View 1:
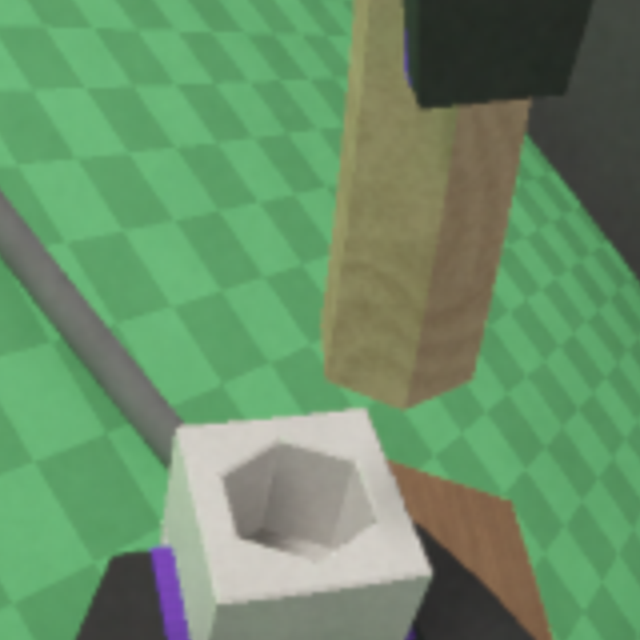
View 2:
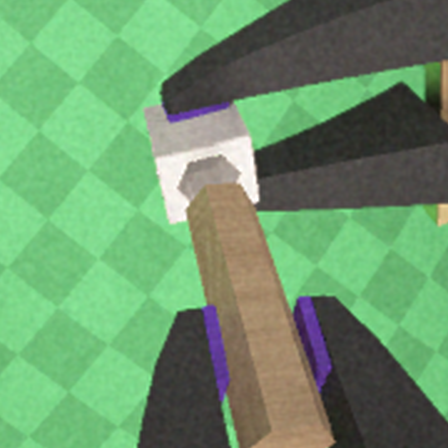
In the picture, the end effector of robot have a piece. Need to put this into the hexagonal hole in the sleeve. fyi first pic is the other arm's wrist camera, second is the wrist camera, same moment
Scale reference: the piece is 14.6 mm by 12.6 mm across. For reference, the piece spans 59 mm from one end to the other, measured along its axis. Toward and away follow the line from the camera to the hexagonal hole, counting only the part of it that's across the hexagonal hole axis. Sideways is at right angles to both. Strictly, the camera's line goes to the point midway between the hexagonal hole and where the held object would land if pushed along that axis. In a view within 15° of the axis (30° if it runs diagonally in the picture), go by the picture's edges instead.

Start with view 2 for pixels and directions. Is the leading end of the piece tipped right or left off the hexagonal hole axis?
Right

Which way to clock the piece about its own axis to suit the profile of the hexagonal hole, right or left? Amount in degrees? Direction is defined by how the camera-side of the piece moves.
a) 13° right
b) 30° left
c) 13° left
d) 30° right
c

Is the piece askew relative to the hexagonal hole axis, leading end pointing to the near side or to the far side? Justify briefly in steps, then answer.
Leading end at (219, 207)
50 mm back along its center line: (276, 405)
If it were straight, that would be at (284, 394)
The difference has a component of 7.3 px to the far side
At about 3.45 px/mm, that's 7.3 / 3.45 = 2.1 mm
Its rear end leans asin(2.1 / 50) = 2° that way, so its leading end points to the near side
So: Near side

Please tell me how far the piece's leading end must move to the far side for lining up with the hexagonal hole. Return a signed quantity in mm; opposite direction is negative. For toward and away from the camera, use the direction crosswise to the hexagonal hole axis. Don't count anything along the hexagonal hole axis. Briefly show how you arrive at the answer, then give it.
View 2: leading end at (219, 207), hexagonal hole at (209, 181)
View 1: leading end at (395, 352), hexagonal hole at (299, 496)
Let g be the gap along the axis, d the offset away from view 2's camera, and s the offset to the right in view 2
s ≈ 0.3 mm
In view 2 it looks 5.8 mm out along the axis: 0.61 g + 0.8 d = 5.8
In view 1 it looks 13.7 mm out along the axis: 0.66 g - 0.39 d - 0.64 s = 13.7
Solving: g = 17.5 mm, d = -6.1 mm
So: +6.1

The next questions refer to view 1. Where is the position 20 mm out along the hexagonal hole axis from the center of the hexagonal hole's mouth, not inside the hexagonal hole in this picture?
(336, 340)

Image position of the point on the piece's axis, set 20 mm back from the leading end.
(428, 154)

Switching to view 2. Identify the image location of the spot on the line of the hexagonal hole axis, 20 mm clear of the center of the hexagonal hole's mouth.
(228, 235)

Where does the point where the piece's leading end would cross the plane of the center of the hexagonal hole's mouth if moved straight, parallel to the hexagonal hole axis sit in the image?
(203, 161)

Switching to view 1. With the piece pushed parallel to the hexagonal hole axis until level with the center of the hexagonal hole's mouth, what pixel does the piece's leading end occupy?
(358, 485)
